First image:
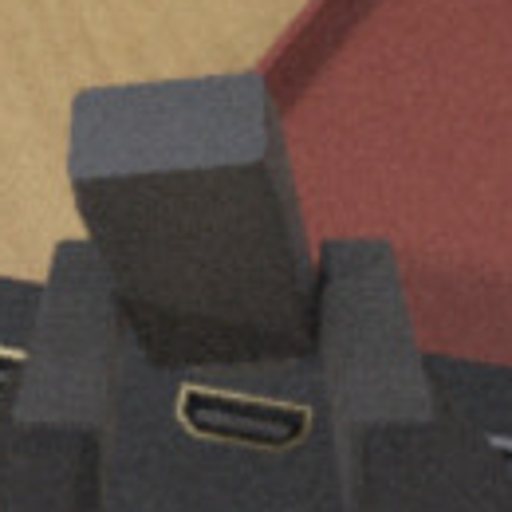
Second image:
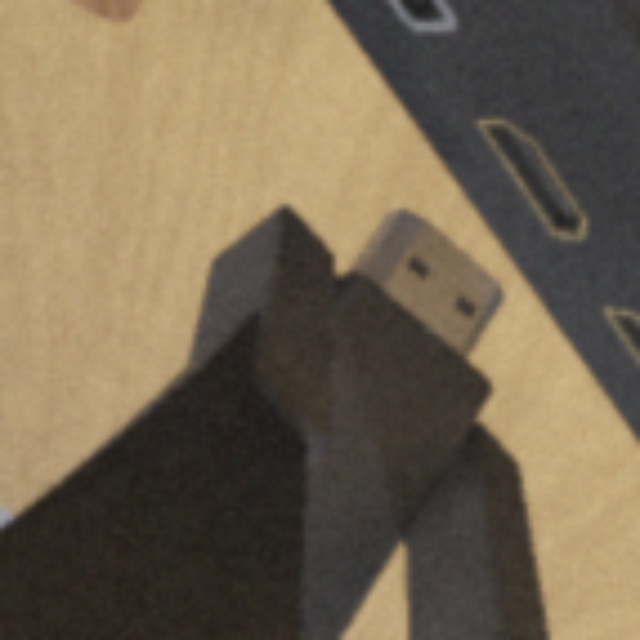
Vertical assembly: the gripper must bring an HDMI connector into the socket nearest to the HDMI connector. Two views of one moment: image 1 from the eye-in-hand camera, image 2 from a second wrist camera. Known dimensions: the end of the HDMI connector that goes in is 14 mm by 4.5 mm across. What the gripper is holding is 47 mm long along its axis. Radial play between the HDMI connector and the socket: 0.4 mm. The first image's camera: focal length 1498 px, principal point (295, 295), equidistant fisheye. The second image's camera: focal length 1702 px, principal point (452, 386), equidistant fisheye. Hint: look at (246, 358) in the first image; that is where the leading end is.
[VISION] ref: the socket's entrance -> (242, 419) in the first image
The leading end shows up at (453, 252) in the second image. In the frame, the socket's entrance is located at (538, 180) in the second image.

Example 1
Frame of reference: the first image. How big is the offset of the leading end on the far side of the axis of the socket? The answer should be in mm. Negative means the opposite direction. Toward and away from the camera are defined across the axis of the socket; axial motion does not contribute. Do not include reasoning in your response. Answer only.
3.4
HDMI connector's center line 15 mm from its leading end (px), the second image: (370, 381)
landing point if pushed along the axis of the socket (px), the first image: (248, 392)
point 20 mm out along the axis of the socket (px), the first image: (235, 350)
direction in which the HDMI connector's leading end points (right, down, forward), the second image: [0.50, -0.82, 0.28]

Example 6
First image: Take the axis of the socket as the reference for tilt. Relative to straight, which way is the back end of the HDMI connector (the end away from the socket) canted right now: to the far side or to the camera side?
Far side

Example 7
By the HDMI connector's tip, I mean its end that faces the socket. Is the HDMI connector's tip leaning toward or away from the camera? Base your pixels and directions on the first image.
It's leaning toward the camera.

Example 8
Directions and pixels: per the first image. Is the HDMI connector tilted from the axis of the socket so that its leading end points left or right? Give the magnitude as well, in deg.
7° right

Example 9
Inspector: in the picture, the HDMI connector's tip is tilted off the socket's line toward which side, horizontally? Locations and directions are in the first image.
Right
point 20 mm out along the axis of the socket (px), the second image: (417, 332)
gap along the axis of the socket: 10.2 mm

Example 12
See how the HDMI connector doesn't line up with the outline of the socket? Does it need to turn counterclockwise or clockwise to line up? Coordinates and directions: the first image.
clockwise
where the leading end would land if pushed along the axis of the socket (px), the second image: (512, 178)
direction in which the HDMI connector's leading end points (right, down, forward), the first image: [0.12, 0.47, 0.87]

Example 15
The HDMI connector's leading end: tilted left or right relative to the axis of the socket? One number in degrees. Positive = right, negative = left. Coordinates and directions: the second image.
-6

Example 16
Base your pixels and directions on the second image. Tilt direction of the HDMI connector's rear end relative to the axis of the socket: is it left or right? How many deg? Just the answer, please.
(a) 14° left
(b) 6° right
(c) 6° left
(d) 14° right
b
